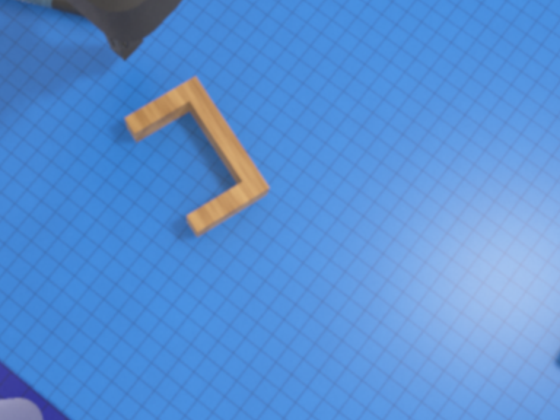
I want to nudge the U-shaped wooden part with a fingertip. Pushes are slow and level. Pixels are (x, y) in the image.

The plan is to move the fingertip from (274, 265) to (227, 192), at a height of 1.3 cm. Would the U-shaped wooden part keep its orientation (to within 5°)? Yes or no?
Yes
